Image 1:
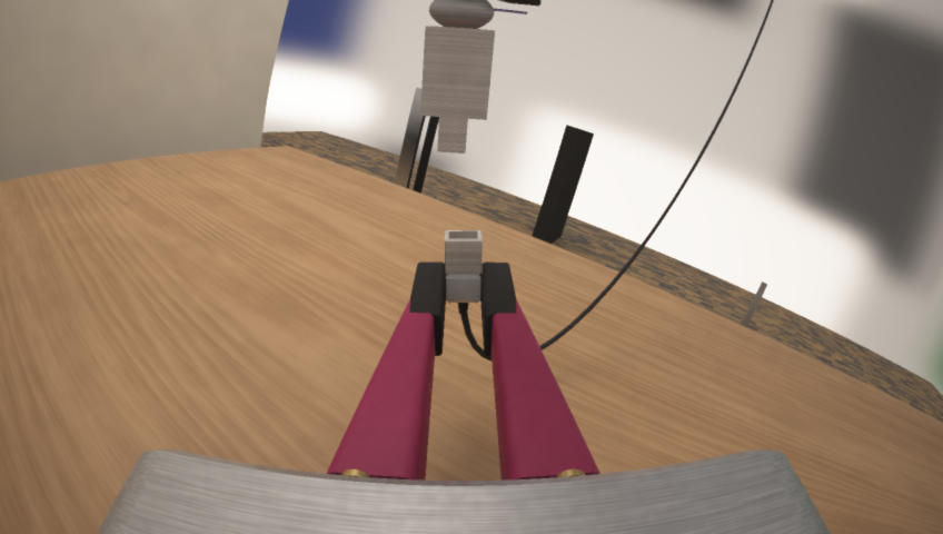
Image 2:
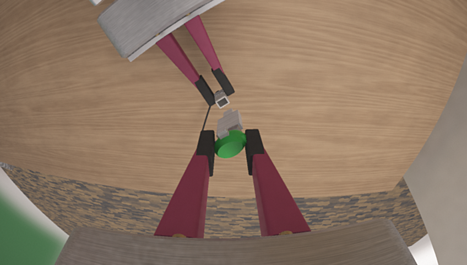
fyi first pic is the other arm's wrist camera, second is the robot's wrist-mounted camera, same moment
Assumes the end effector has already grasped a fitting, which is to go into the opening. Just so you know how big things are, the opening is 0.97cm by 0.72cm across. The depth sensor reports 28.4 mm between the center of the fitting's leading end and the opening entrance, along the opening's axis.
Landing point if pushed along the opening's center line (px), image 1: (451,234)
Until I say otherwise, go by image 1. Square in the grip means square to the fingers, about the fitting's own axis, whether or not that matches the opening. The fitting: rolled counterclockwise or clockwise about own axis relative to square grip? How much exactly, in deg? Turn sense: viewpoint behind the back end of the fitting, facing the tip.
28.2° counterclockwise
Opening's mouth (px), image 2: (222,102)
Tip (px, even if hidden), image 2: (229,112)
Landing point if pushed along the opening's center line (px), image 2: (225,100)
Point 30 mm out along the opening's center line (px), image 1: (463,144)
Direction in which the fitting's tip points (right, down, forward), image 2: [-0.03, -0.46, 0.89]
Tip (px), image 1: (451,150)
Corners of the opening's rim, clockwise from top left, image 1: (449,231), (477,231), (478,238), (448,238)
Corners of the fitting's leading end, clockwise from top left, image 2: (223,112), (231,107), (234,113), (226,117)
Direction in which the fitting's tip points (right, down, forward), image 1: [-0.08, 0.84, 0.53]
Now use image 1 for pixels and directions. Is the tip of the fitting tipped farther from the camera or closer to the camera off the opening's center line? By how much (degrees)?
7.2° farther
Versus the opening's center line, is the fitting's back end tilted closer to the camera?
Yes
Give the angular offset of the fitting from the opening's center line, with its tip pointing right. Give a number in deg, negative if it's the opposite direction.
-3.7
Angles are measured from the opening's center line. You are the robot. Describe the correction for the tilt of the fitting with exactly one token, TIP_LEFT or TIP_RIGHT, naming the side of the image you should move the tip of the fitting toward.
TIP_RIGHT
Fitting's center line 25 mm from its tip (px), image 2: (229,124)
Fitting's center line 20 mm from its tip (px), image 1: (456,87)
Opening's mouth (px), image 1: (463,234)
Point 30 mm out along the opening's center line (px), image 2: (225,115)
